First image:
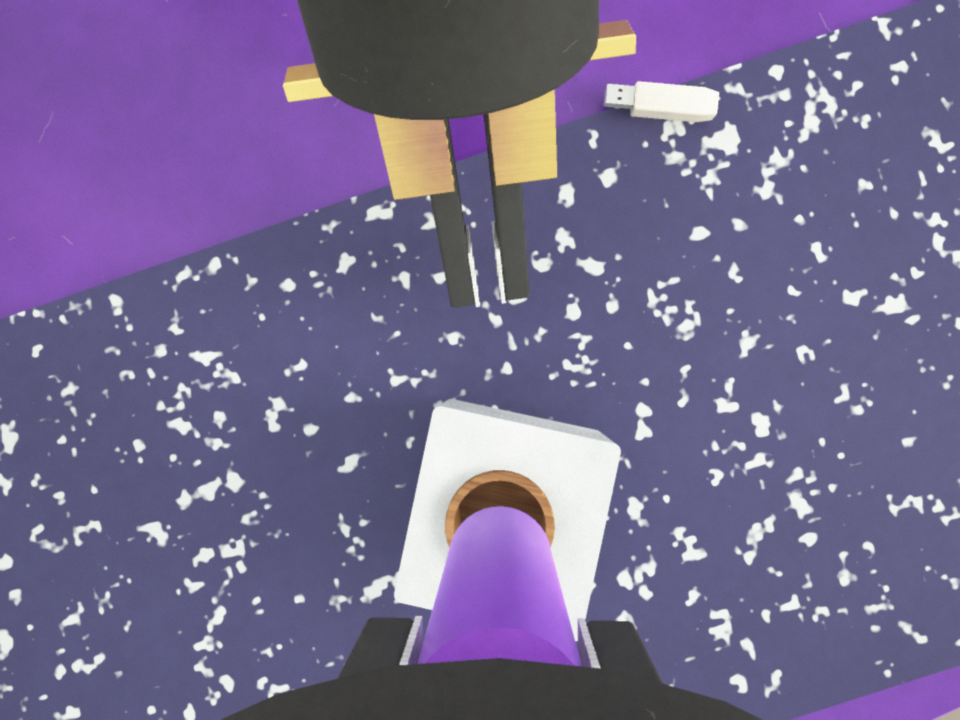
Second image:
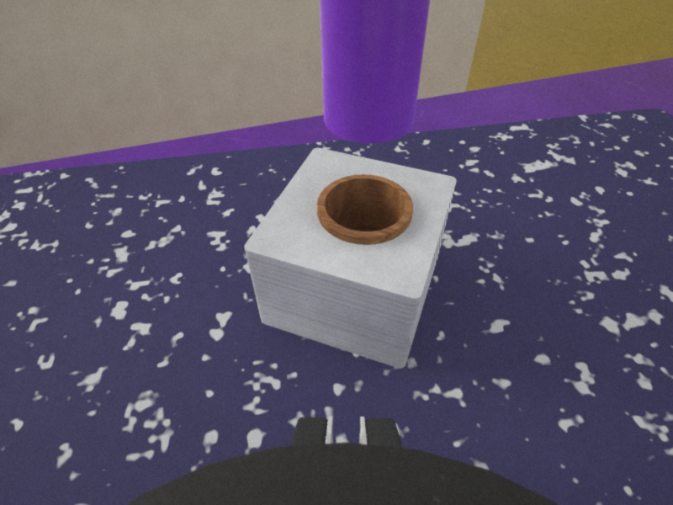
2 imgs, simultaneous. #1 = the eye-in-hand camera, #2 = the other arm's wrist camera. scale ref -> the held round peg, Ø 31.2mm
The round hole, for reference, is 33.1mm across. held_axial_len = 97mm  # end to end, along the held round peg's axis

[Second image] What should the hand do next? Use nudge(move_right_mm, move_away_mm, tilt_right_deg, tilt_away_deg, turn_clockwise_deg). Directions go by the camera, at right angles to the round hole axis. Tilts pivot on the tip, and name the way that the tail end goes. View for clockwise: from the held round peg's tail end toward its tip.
nudge(0.4, -0.3, 0, 0, 0)
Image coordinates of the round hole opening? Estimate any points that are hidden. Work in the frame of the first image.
[499, 526]
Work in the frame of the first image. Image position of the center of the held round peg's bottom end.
[499, 558]
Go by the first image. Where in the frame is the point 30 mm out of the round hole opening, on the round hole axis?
[498, 549]
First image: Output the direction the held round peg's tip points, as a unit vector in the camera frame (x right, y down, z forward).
[0.02, 0.01, 1.00]
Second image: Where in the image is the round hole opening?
[364, 203]
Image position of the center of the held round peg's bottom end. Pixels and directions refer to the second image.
[368, 117]
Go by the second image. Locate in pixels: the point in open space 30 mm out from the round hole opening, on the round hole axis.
[368, 140]
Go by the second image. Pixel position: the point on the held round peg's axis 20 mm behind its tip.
[371, 60]
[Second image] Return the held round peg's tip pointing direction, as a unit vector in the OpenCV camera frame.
[0.01, 0.68, 0.74]
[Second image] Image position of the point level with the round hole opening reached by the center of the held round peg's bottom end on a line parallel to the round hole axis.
[364, 202]
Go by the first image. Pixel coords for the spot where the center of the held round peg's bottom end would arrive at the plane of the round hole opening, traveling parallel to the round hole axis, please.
[500, 527]
